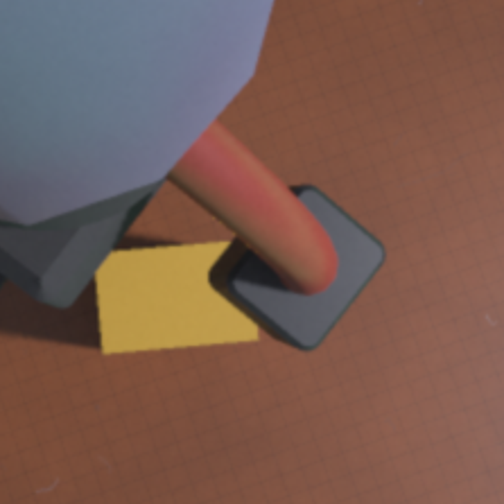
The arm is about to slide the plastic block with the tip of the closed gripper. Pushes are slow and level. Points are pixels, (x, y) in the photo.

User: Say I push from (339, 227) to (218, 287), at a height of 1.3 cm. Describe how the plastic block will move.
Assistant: It slides along with almost no turn.
